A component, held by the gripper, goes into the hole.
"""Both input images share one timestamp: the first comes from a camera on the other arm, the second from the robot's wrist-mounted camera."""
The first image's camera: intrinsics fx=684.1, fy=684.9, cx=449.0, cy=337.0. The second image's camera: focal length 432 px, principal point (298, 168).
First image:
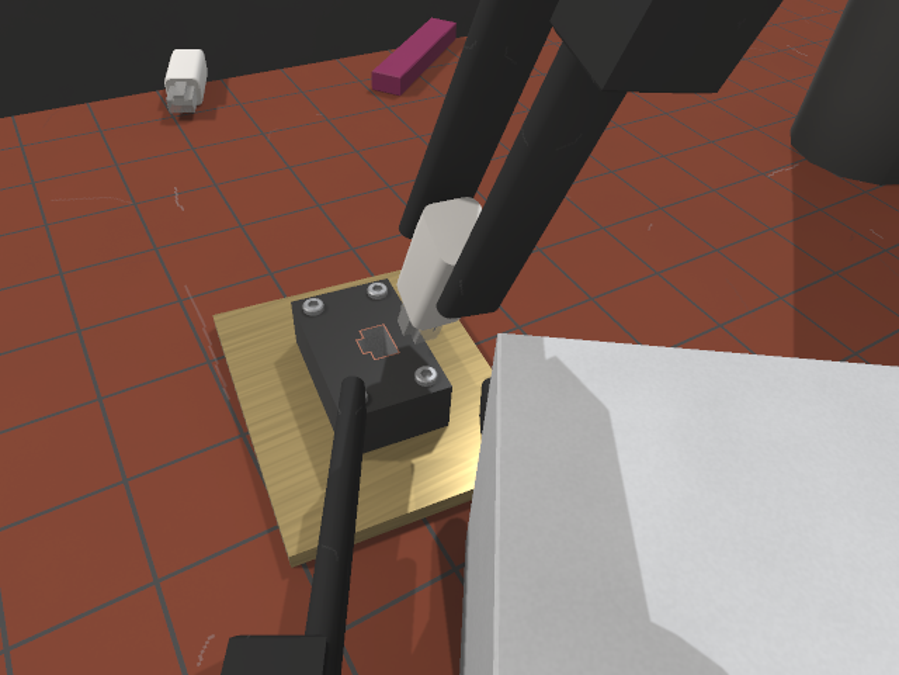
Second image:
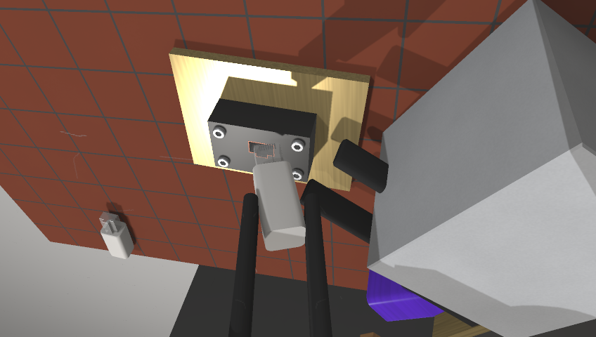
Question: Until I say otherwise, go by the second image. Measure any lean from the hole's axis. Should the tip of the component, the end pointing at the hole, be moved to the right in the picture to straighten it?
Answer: Yes
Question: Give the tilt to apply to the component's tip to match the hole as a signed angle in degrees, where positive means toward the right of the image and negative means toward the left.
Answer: +22°
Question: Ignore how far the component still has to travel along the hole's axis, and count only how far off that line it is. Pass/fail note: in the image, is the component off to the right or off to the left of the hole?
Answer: Off to the right
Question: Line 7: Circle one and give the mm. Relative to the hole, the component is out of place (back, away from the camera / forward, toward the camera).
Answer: Forward, toward the camera, 10.9 mm
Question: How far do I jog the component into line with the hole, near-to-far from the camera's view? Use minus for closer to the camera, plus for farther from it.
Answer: +10.9 mm
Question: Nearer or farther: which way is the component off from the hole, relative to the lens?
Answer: Nearer
